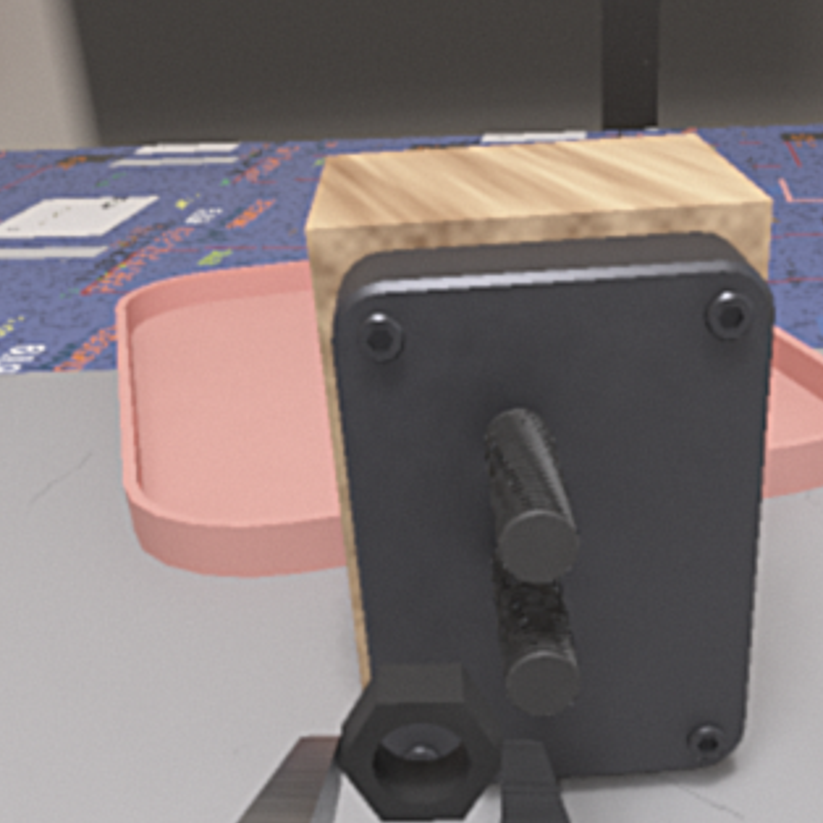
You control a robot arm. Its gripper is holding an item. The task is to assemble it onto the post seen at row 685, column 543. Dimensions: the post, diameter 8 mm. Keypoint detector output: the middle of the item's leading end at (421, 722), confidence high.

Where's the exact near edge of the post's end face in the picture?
(541, 653)

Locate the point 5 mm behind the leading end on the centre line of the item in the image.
(421, 752)

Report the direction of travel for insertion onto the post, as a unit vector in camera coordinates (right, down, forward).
[-0.06, -0.53, 0.85]

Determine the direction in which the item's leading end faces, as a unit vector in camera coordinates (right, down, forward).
[-0.05, -0.51, 0.86]

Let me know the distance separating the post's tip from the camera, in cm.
12.8 cm

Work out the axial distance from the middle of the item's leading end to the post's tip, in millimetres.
11.1

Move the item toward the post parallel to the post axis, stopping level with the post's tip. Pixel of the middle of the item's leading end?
(420, 660)

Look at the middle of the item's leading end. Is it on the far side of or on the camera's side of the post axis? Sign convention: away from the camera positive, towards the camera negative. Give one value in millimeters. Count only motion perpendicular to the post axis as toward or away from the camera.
-4.4

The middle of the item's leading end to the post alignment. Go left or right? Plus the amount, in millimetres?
12.2 mm right

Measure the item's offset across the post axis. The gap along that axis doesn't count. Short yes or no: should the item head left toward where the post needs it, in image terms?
No
